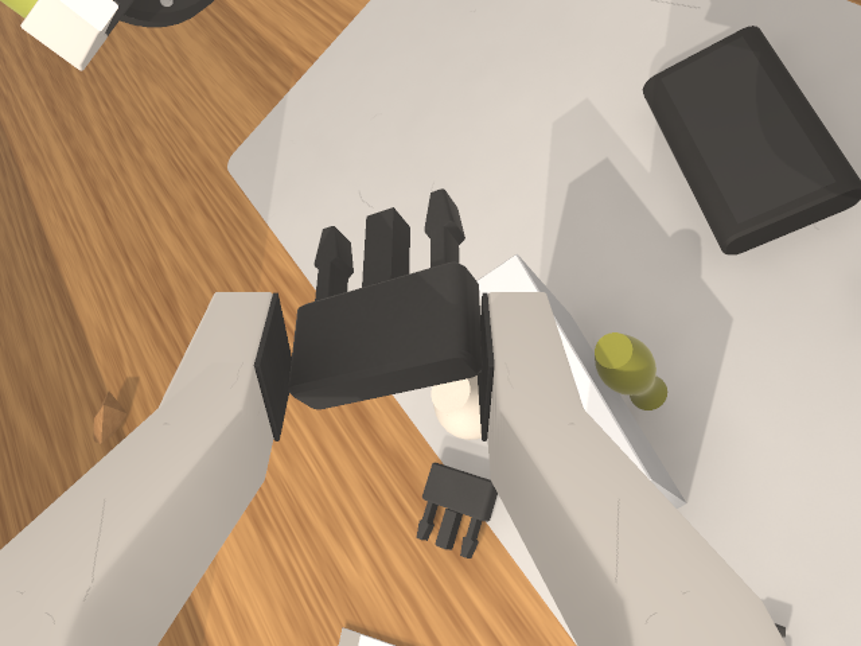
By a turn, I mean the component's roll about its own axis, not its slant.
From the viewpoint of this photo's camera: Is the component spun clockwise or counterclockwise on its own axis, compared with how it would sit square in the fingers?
counterclockwise
